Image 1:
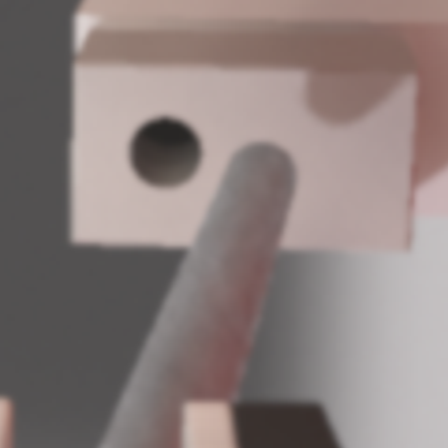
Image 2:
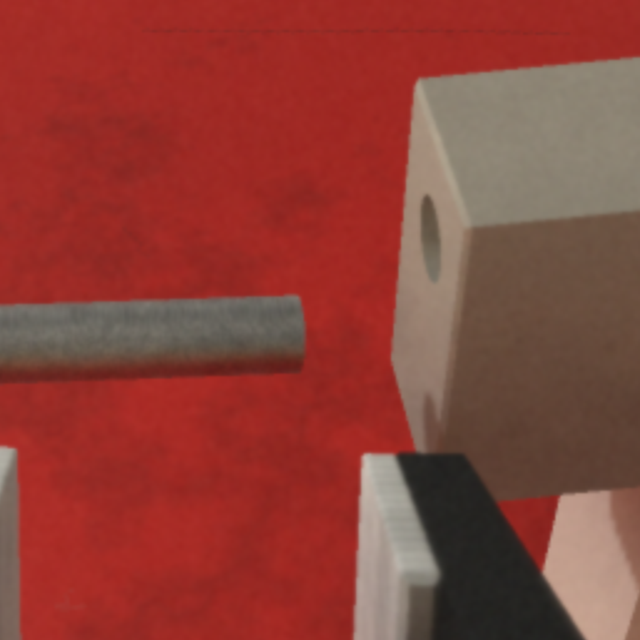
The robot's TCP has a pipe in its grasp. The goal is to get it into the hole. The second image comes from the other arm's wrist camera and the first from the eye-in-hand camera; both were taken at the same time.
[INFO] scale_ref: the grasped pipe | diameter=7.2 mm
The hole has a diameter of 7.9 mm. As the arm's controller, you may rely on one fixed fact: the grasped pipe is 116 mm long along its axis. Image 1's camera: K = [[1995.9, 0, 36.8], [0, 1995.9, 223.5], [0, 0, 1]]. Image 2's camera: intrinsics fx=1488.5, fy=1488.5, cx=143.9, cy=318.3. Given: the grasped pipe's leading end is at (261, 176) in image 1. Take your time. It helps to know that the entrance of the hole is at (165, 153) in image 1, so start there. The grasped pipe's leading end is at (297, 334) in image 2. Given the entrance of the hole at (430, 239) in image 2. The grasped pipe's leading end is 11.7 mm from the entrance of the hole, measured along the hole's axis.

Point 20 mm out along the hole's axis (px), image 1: (158, 197)
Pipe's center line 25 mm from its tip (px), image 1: (238, 240)
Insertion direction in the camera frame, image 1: [0.09, -0.25, 0.96]
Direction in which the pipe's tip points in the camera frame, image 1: [0.19, -0.24, 0.95]
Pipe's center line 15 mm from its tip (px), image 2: (135, 339)
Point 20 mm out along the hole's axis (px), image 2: (204, 261)
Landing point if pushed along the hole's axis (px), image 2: (422, 321)
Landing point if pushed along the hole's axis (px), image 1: (259, 151)
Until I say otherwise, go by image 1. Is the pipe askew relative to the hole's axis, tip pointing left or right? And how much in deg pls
5 deg right
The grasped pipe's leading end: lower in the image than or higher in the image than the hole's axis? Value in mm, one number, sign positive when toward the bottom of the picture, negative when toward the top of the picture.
0
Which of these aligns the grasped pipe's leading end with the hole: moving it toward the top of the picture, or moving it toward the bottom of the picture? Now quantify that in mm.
0 mm
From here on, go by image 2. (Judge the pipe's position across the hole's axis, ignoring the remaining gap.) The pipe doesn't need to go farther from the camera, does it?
No, it doesn't.
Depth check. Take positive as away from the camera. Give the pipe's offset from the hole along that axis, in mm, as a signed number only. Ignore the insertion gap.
+7
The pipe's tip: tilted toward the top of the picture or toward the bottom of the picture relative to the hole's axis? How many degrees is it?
4 deg down
